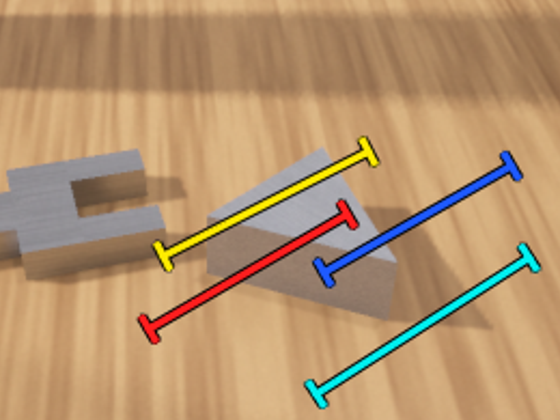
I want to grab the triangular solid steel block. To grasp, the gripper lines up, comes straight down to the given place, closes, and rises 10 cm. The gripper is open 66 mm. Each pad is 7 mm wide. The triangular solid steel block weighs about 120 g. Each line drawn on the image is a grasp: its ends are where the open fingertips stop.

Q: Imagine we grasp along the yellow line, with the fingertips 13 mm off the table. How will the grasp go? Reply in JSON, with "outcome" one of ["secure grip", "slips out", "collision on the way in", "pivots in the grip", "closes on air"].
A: {"outcome": "secure grip"}
